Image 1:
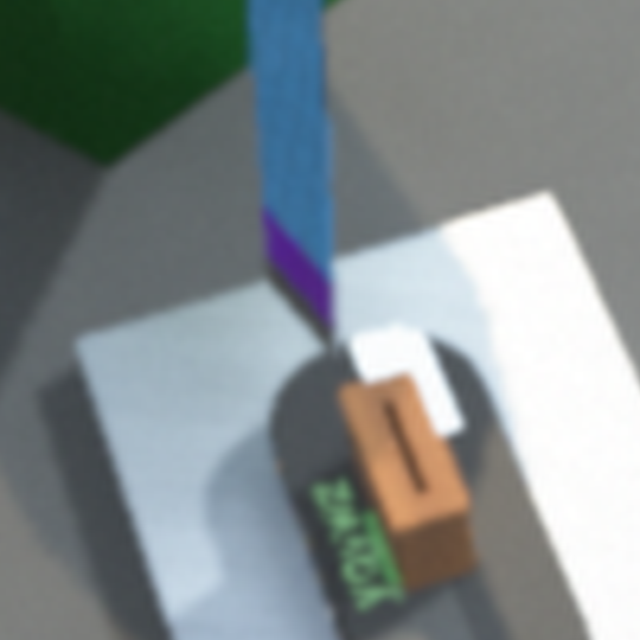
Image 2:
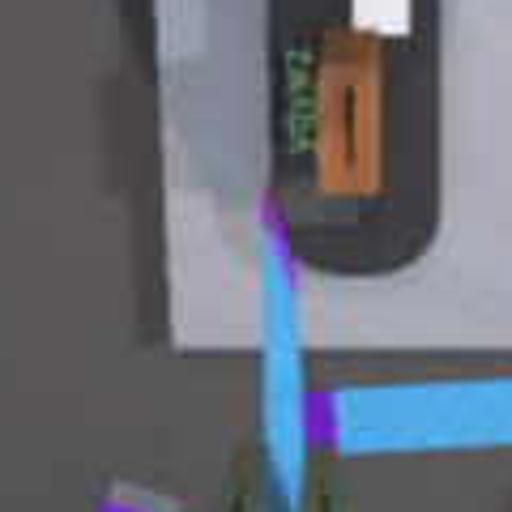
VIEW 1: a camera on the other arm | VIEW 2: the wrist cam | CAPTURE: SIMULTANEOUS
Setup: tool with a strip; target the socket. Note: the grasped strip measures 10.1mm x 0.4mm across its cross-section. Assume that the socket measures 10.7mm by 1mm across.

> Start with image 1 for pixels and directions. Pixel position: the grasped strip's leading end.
(303, 321)
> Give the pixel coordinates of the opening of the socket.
(403, 446)
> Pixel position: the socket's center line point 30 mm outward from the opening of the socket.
(369, 225)
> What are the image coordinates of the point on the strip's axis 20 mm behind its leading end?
(293, 156)
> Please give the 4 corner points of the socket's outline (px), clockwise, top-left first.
(380, 403), (390, 400), (426, 490), (416, 493)
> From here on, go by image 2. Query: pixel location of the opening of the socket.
(348, 130)
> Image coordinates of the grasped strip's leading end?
(279, 211)
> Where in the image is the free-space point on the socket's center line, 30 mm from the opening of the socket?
(337, 278)
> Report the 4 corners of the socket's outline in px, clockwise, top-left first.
(343, 89), (351, 89), (352, 170), (344, 170)
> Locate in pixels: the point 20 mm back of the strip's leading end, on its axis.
(282, 325)
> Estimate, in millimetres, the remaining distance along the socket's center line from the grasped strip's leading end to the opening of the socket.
19.4 mm
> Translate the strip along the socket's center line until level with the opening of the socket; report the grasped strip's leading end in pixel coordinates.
(292, 121)
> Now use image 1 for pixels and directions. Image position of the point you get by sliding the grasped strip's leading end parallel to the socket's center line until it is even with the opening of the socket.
(329, 458)
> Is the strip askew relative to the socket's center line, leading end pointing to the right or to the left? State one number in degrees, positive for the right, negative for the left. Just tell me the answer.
-5
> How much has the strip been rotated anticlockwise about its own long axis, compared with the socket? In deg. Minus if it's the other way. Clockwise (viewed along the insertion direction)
+17
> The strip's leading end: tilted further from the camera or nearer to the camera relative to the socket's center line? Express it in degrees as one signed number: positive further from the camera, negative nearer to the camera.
0
